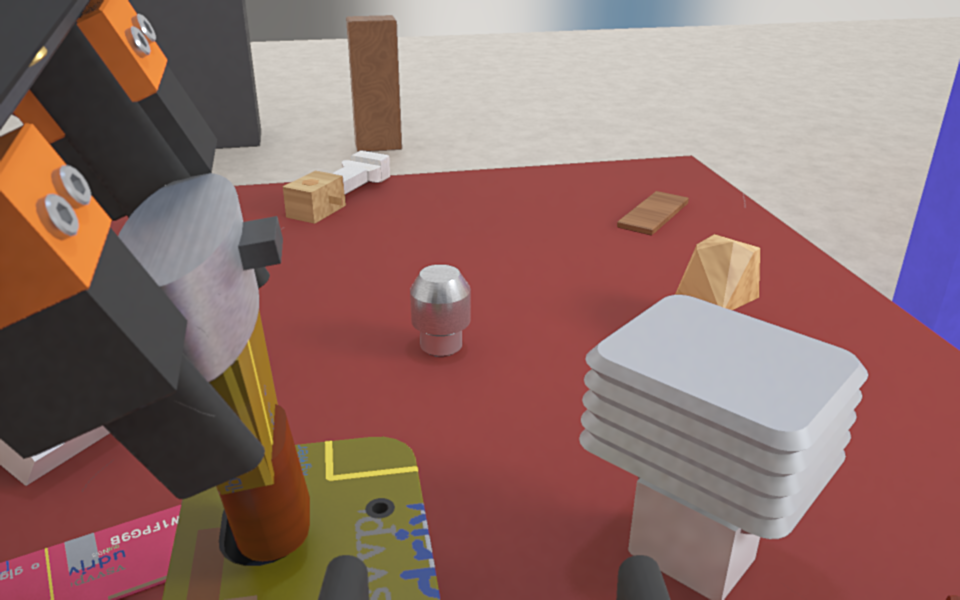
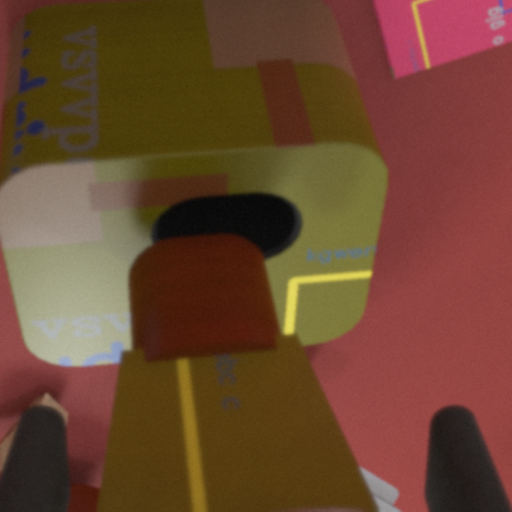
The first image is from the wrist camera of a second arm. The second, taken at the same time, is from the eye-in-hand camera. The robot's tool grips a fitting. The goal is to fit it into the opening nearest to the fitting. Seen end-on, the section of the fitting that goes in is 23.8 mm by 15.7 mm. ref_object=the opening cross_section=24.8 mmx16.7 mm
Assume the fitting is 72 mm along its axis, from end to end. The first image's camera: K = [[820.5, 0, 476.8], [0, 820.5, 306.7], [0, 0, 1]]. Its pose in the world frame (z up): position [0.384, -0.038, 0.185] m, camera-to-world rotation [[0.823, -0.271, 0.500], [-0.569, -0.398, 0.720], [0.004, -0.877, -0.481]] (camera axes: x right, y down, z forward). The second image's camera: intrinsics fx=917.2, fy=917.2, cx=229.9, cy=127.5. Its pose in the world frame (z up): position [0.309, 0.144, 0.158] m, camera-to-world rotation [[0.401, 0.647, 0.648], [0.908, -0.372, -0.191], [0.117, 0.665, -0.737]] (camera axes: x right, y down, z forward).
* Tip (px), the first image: (275, 522)
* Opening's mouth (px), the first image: (262, 522)
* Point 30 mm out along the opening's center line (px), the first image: (245, 415)
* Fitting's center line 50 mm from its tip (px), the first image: (213, 329)
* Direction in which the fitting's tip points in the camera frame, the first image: [0.12, 0.87, 0.49]
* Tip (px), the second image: (196, 268)
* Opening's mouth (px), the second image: (227, 231)
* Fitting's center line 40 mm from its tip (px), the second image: (225, 470)
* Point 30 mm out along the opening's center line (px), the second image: (250, 380)
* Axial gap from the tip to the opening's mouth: 5 mm
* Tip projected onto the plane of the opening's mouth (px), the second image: (194, 247)
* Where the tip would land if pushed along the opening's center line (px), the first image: (278, 538)
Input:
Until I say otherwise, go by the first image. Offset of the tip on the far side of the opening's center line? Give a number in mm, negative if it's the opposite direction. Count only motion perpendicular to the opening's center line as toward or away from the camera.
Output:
-6
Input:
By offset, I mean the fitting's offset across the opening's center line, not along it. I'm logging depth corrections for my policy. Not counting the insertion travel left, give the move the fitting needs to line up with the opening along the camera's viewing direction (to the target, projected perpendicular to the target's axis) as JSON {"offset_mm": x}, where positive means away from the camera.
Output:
{"offset_mm": 6}
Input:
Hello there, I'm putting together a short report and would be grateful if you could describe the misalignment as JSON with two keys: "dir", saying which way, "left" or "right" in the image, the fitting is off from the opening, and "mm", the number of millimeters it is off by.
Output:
{"dir": "right", "mm": 3}
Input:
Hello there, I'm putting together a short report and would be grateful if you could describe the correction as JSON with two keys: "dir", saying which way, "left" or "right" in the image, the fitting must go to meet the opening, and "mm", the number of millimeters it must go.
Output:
{"dir": "left", "mm": 3}
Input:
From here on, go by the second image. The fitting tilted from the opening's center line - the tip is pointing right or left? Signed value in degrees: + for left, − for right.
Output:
1
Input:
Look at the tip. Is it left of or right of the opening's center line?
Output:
Left
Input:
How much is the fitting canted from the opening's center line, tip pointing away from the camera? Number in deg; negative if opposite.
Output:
7
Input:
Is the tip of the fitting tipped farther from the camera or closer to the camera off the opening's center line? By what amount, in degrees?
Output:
Farther, 7 deg
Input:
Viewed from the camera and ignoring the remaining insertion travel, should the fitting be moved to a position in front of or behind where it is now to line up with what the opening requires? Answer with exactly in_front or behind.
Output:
in_front
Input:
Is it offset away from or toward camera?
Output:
Away
